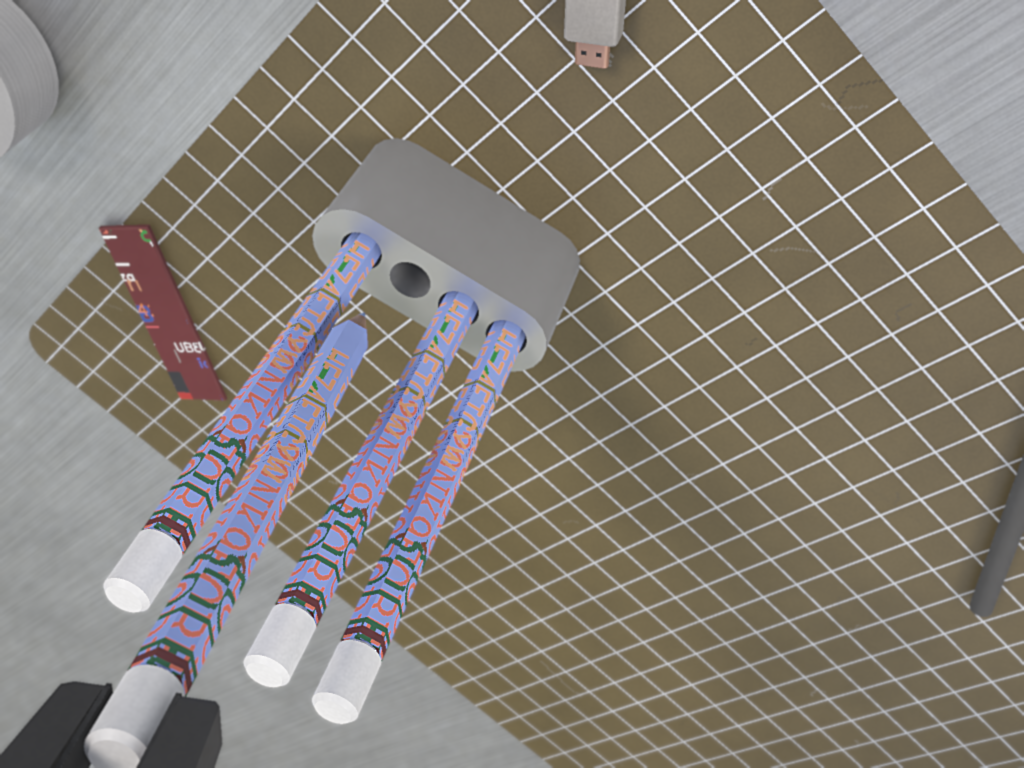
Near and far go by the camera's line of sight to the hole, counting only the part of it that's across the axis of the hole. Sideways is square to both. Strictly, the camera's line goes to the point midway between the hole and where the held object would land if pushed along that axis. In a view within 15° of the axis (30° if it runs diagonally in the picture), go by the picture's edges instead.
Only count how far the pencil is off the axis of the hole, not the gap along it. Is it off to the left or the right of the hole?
left

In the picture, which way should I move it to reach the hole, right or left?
right

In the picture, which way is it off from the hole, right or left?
left

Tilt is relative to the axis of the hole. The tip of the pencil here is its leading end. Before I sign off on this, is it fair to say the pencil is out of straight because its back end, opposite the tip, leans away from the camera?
No

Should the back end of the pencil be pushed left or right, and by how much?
Left, 1.7°

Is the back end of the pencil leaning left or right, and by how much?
Right, 1.7°

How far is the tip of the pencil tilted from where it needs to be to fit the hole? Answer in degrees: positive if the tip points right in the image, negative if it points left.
-1.7°

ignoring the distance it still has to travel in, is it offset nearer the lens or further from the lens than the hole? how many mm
nearer the lens, 1.1 mm

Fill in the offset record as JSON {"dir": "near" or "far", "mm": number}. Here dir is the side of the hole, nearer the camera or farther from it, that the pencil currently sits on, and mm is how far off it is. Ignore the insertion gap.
{"dir": "near", "mm": 1.1}
